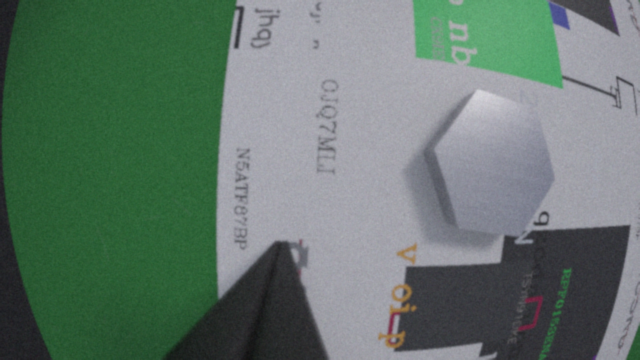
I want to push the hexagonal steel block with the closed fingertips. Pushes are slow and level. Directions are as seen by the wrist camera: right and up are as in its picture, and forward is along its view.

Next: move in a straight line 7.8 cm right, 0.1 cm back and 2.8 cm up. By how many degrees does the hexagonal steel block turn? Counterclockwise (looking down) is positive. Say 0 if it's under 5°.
0

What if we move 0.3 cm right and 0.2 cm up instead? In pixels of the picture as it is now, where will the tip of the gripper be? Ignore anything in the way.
(289, 242)

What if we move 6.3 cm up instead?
(283, 85)

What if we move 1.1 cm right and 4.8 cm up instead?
(309, 121)

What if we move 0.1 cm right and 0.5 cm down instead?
(285, 259)
